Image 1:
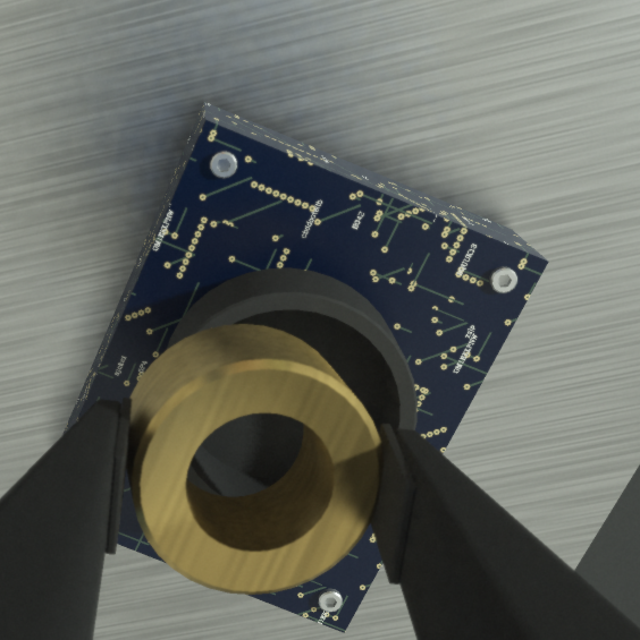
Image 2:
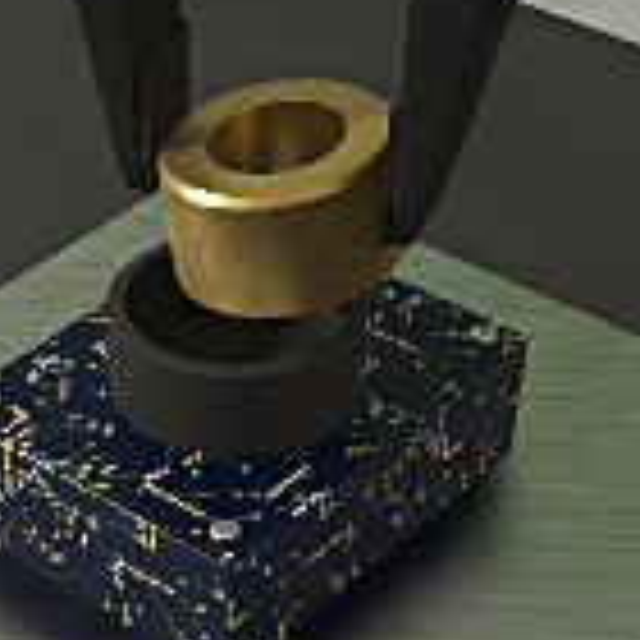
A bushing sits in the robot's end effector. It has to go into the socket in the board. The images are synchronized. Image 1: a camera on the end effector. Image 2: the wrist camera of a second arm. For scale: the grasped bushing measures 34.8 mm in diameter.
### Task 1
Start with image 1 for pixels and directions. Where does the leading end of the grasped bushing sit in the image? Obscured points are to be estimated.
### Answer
(236, 434)

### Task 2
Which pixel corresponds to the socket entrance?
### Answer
(287, 415)

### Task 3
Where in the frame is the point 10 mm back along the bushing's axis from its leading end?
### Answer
(249, 460)

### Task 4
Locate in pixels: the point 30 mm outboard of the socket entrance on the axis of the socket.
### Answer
(305, 502)

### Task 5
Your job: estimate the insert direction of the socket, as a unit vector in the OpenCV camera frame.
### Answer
[0.07, -0.30, 0.95]

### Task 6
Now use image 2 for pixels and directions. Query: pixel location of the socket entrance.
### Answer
(236, 298)

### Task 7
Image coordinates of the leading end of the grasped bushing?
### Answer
(289, 250)

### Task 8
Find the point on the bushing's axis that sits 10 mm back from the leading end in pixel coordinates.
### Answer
(282, 188)

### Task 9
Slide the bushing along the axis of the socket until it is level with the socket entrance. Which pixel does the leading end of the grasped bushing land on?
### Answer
(286, 311)

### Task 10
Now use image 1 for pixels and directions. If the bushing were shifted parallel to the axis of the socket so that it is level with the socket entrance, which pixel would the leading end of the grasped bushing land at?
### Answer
(234, 408)

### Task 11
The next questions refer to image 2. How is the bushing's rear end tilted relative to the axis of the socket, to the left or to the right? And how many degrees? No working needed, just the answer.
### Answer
8 deg left

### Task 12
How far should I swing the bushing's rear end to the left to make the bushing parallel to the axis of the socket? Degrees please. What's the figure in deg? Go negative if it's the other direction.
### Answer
-8

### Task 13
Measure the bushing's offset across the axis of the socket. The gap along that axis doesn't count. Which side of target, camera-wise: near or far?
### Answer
Near.

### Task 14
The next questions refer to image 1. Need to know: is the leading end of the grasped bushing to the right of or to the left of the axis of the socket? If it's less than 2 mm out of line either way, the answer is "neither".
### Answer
left

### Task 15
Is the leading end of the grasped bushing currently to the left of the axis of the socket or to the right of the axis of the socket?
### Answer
left
